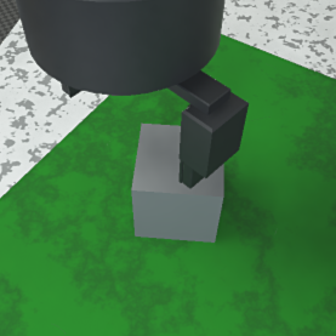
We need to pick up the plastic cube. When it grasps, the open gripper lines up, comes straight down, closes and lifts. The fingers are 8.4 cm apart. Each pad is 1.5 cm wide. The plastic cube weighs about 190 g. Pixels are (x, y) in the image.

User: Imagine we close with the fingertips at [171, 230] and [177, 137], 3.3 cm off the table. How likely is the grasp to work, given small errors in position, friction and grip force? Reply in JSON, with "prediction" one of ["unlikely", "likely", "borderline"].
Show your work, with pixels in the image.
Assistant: Way in: clear.
The fingers overlap it by 2.6 cm from their tips.
Width at the pads: 5.9 cm
Once gripped, the pads press on it head-on.
Weight: about 190 g
Center of mass: [178, 183], 0.3 cm horizontally from the middle of where it's gripped
The pads can hold that.
Answer: {"prediction": "likely"}
